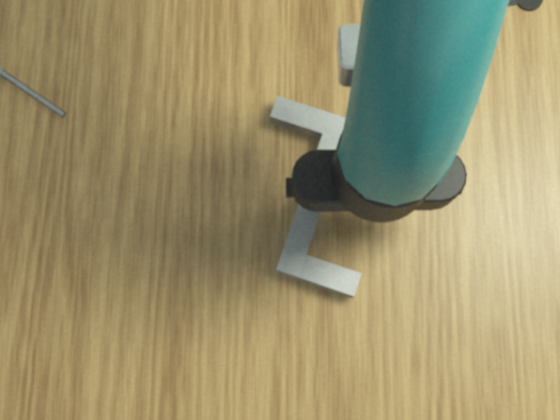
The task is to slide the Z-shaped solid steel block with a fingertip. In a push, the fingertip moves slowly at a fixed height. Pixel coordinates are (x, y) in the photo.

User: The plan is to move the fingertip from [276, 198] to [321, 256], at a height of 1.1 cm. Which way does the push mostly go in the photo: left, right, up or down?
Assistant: down

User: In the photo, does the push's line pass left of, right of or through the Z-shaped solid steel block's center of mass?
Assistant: Left of it

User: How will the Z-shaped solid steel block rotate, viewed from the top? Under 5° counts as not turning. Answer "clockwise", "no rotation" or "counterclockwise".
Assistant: counterclockwise
